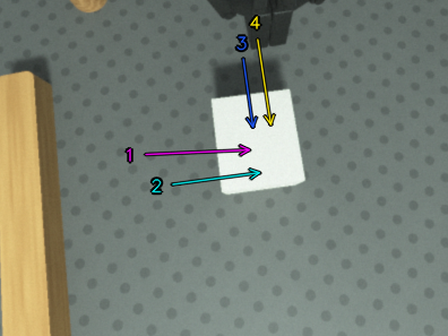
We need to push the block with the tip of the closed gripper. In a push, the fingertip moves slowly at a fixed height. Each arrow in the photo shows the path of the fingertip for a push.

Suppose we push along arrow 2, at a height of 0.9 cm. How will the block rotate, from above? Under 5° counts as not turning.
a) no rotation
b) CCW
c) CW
b
